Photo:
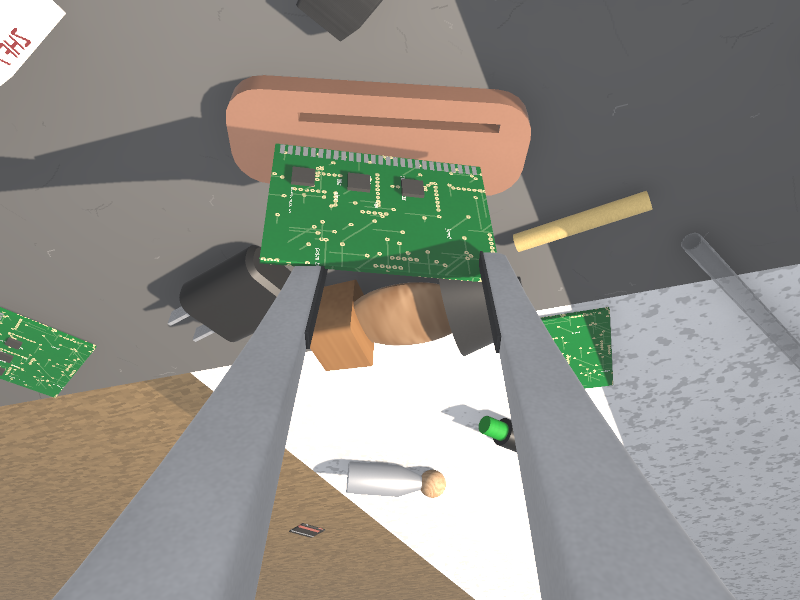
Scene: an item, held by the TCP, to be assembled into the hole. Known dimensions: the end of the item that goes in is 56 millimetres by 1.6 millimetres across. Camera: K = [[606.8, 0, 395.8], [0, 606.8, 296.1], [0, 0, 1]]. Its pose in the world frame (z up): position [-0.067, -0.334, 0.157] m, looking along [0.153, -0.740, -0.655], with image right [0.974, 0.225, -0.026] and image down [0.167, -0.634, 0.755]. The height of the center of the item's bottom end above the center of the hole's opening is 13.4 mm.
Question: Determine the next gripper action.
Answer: Tilt the item's tail end 4 degrees left, pivoting on its leading end. Twist it 7 degrees counterclockwise, as seen from its tail end. Move the item 4.7 mm right and 2.3 mm to the near side. Then slide it straight in.
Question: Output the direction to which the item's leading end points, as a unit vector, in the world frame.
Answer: [-0.07, 0.02, -1.00]
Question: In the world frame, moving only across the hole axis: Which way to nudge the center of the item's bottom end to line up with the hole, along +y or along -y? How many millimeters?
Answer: +y, 3.1 mm
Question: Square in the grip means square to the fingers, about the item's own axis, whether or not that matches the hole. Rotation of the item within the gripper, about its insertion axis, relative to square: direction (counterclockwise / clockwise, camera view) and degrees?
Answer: clockwise, 10°
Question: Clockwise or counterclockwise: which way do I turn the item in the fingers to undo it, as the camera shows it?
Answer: counterclockwise
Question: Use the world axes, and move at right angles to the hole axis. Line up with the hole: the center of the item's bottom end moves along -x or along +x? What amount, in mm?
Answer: +x, 4.3 mm
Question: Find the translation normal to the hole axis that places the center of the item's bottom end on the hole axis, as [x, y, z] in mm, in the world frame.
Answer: [4.3, 3.1, 0.0]
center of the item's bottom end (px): [380, 157]
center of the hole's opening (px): [399, 122]
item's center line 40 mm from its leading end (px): [384, 267]
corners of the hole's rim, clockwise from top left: [297, 112], [500, 124], [498, 133], [298, 121]
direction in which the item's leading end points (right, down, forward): [-0.04, -0.78, 0.63]
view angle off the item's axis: 38 degrees
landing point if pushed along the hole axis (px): [382, 128]
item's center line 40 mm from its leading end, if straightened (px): [372, 263]
